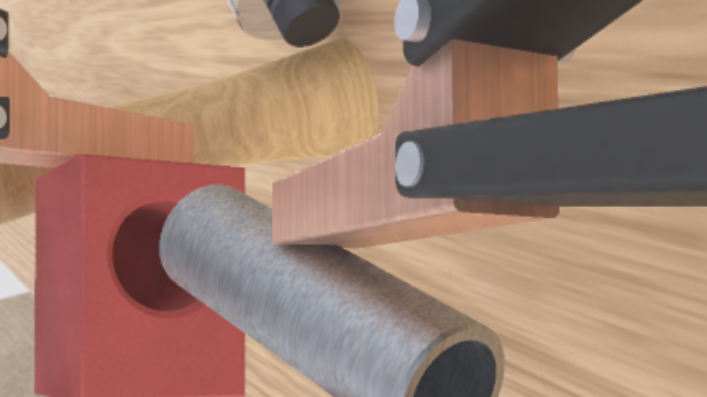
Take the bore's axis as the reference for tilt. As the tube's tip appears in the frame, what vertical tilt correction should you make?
Tip tilted down

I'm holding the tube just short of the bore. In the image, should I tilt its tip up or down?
Down

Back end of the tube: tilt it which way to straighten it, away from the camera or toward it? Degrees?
Toward the camera, 5.1°

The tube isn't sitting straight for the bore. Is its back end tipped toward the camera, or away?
Away

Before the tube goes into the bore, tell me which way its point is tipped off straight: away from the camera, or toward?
Toward

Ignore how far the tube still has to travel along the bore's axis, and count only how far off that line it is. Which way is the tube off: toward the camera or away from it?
Toward the camera, 3.6 mm.

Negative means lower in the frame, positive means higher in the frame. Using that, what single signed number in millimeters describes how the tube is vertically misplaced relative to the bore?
+1.4 mm

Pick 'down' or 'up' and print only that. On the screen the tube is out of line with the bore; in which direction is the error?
up

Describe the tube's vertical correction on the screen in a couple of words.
Move it down
